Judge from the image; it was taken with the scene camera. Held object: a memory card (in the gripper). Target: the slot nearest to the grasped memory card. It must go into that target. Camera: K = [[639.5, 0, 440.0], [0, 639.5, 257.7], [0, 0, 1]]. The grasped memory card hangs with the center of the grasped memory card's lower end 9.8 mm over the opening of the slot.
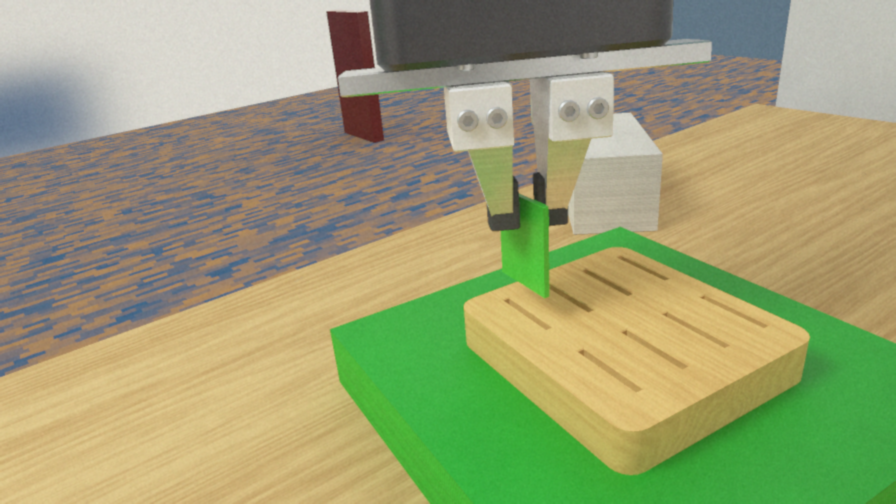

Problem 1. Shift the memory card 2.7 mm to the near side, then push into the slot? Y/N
Yes. It's already straight, so go ahead.
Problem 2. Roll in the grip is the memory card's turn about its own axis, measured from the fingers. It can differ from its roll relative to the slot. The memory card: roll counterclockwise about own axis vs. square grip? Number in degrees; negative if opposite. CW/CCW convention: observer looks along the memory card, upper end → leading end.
27
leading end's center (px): (524, 284)
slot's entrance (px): (526, 312)
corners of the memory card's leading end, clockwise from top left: (502, 272), (507, 270), (549, 296), (544, 298)
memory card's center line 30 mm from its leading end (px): (522, 201)
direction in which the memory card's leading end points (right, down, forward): [0.08, 0.89, 0.44]
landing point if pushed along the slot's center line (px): (525, 308)
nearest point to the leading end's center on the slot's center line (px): (526, 287)
